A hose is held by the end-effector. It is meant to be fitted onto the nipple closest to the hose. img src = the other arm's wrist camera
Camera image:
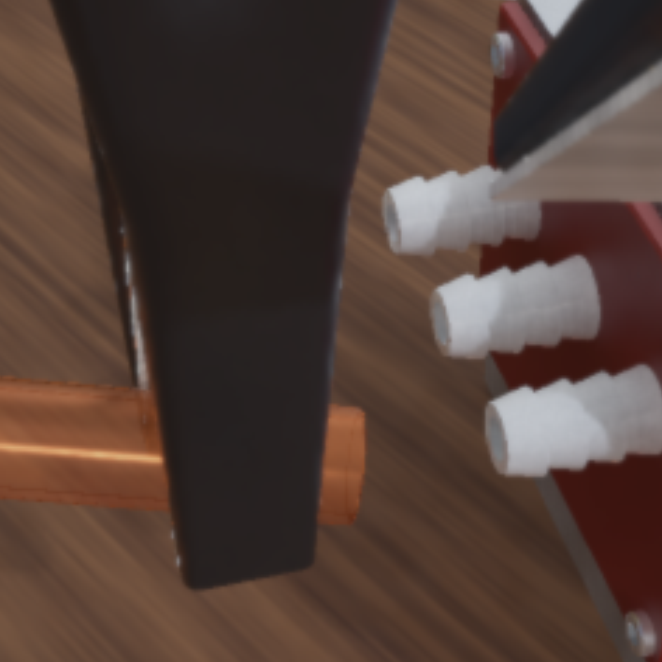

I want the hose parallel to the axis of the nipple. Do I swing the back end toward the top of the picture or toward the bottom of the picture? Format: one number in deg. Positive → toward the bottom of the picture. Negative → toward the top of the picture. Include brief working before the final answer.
Leading end at x=355, y=466
30 mm back along its center line: x=122, y=447
If it were straight, that would be at x=126, y=510
The difference has a component of 62.6 px toward the top of the picture
At about 7.9 px/mm, that's 62.6 / 7.9 = 7.9 mm
Its back end leans asin(7.9 / 30) = 15° that way, so its leading end points toward the bottom of the picture
Final answer: 15
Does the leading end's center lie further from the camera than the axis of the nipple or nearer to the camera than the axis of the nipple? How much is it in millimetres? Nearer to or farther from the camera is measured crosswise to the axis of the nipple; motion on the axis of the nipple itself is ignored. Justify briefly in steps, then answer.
Leading end at x=355, y=466, nipple at x=496, y=438
Gap along the axis ≈ 19.3 mm
Pushed straight on, it lands at x=496, y=439
Its miss has a component of 0.1 px nearer to the camera
Scale that way ≈ 2.11 px/mm
Offset = 0.1 / 2.11 = 0.0 mm
Final answer: 0.0 mm
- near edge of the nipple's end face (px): x=506, y=436
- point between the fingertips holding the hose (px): x=225, y=499
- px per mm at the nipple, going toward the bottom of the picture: 7.6
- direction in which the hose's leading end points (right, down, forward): [0.99, 0.08, 0.14]
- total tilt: 15 degrees
